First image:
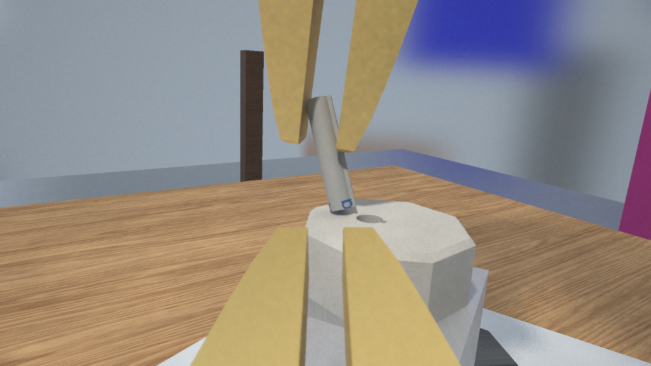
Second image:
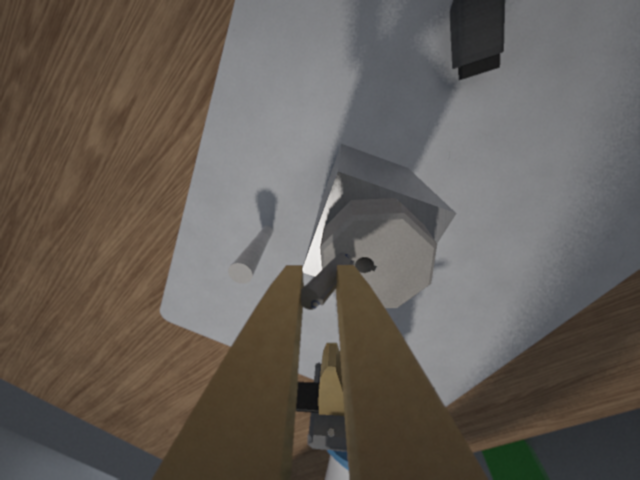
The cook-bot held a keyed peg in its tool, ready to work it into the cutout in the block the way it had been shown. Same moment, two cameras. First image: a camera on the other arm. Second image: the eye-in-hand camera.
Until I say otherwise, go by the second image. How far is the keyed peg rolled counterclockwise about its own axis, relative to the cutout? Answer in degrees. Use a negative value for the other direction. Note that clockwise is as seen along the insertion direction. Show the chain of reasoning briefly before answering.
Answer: Across its tip, its midline runs from (334, 258) to (353, 262)
Matched to the cutout, that would run from (335, 256) to (352, 265)
So it's rolled about 18° counterclockwise
Final answer: 18
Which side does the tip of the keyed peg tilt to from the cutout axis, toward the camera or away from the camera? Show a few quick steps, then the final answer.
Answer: Tip at (343, 260)
30 mm back along its center line: (317, 289)
If it were straight, that would be at (343, 307)
The difference has a component of 15.2 px toward the camera
At about 2.31 px/mm, that's 15.2 / 2.31 = 6.6 mm
Its back end leans asin(6.6 / 30) = 13° that way, so its tip points away from the camera
Final answer: away
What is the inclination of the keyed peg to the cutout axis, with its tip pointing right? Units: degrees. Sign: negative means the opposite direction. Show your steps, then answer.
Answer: Tip at (343, 260)
30 mm back along its center line: (317, 289)
If it were straight, that would be at (343, 307)
The difference has a component of 24.4 px left
At about 2.92 px/mm, that's 24.4 / 2.92 = 8.4 mm
Its back end leans asin(8.4 / 30) = 16° that way, so its tip points right
Final answer: 16
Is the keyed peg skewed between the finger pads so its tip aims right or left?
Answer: right
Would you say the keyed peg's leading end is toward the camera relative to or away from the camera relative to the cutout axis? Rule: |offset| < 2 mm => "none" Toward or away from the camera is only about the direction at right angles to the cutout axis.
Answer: toward
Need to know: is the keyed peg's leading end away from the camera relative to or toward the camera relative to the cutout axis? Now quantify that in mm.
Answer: toward, 3.9 mm
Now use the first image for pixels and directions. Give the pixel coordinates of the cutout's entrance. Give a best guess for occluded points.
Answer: (369, 218)
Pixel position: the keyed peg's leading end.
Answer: (341, 208)
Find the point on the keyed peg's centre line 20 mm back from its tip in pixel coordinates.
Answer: (327, 150)
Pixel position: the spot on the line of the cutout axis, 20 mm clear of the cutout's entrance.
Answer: (374, 157)
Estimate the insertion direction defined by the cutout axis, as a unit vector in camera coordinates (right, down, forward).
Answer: [-0.05, 0.97, 0.25]
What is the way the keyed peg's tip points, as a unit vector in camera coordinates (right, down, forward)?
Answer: [0.22, 0.97, 0.01]
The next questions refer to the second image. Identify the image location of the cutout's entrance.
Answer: (364, 265)
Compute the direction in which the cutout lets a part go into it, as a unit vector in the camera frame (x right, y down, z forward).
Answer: [0.09, -0.46, 0.88]
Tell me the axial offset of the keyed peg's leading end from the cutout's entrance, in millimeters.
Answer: 1.5 mm
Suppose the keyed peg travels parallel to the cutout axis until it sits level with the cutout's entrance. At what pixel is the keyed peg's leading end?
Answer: (343, 258)
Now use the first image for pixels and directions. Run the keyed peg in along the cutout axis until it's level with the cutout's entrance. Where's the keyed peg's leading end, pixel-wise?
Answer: (341, 213)
